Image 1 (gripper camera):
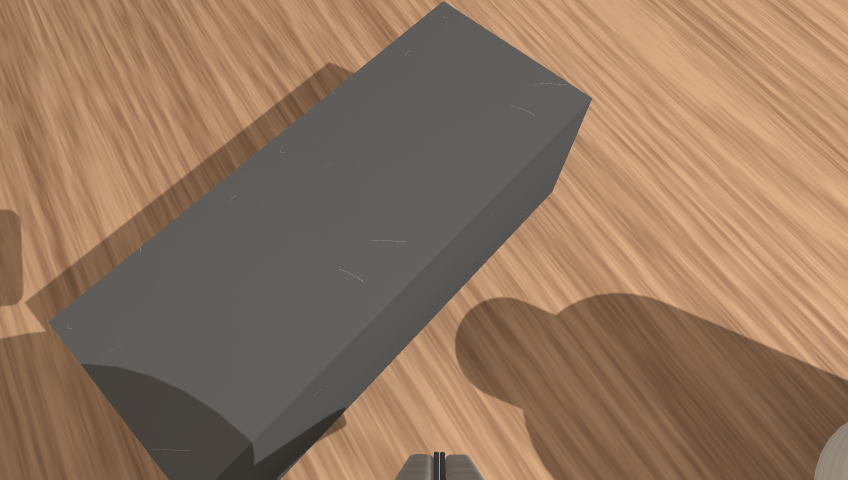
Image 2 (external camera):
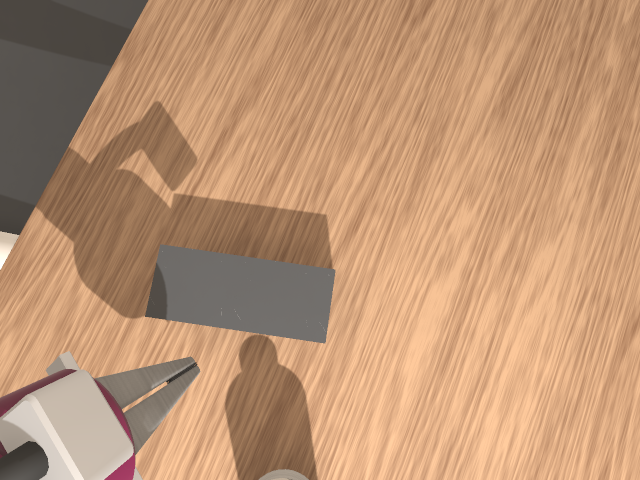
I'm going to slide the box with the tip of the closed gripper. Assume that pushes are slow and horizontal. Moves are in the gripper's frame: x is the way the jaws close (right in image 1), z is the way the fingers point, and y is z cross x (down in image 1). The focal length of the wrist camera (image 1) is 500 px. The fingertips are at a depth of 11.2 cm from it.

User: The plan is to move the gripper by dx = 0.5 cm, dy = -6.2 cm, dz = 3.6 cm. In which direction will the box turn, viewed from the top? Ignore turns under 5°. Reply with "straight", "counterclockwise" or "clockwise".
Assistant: counterclockwise

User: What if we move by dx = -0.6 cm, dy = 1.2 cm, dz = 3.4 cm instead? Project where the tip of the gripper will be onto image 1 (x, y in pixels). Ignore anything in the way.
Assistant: (420, 440)

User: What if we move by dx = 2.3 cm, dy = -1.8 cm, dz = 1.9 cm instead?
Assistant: (529, 358)

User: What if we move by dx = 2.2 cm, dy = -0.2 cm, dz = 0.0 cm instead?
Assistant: (537, 456)

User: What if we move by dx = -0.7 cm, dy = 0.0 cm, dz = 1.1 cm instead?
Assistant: (410, 440)
